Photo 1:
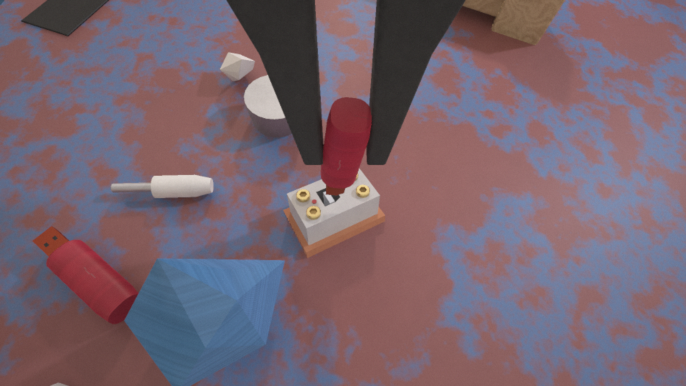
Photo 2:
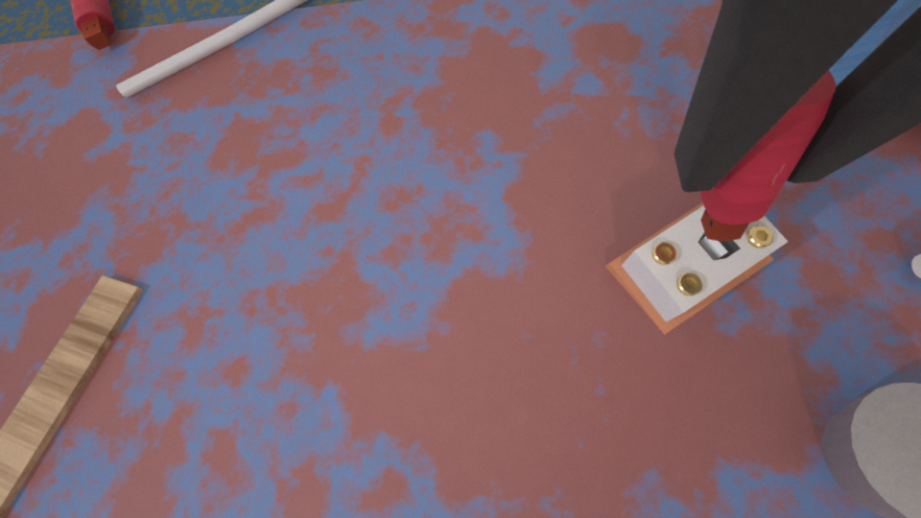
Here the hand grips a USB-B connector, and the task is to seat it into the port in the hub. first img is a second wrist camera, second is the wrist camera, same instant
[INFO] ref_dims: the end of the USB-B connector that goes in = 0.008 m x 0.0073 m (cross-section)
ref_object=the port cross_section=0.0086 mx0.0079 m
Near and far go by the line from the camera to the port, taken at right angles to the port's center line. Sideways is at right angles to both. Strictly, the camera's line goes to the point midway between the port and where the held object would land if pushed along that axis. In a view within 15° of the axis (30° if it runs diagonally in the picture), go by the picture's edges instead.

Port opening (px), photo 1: [328, 195]
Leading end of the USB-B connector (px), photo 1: [335, 186]
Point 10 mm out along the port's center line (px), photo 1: [328, 180]
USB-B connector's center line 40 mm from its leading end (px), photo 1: [348, 127]
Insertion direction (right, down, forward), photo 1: [0.00, 0.61, 0.79]
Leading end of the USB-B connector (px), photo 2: [719, 227]
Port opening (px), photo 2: [717, 243]
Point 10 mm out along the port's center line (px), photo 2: [735, 229]
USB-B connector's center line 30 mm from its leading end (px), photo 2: [758, 145]
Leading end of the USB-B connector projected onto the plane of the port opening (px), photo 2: [705, 238]
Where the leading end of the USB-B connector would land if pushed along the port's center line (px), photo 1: [335, 198]
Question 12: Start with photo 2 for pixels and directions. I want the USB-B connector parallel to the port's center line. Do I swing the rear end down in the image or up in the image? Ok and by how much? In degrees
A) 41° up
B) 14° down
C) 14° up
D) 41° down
B
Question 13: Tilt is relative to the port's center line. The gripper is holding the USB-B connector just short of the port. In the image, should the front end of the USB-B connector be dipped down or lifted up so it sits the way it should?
up
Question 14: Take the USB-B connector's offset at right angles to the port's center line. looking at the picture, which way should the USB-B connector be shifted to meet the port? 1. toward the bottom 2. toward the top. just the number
1
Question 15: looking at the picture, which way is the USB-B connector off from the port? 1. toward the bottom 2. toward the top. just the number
2
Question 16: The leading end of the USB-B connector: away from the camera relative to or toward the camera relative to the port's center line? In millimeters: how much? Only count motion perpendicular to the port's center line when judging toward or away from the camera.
Toward, 1.5 mm
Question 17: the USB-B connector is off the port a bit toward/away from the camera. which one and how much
toward, 1.5 mm
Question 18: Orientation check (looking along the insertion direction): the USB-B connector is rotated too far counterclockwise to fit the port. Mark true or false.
False
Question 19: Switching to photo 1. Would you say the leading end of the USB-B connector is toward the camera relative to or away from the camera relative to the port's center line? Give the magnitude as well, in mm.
Toward, 1.6 mm
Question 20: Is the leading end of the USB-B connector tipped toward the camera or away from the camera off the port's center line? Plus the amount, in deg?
Away, 12°
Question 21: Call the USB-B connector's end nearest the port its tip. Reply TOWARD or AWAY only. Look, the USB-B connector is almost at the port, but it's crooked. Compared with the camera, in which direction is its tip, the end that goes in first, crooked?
AWAY
